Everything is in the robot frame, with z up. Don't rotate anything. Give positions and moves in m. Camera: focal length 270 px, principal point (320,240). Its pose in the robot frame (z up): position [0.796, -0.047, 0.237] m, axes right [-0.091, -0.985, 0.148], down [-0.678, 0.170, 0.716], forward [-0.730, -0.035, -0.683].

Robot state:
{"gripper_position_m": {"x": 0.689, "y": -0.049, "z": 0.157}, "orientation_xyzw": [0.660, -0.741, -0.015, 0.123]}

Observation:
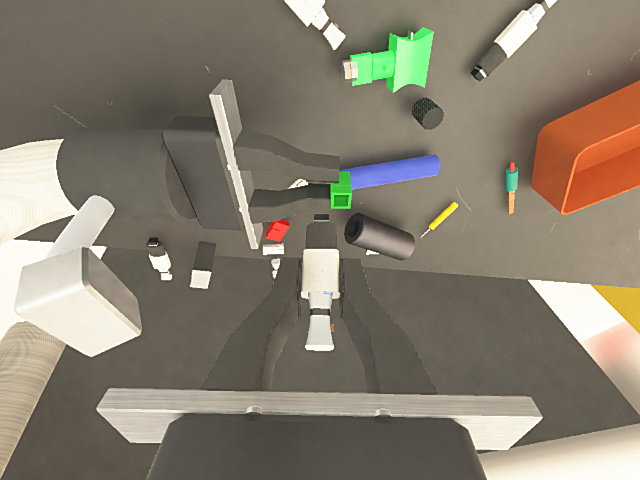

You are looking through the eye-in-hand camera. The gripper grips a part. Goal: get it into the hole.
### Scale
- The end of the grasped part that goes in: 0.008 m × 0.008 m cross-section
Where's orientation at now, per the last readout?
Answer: [0.660, -0.741, -0.015, 0.123]
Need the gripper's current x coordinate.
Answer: 0.689
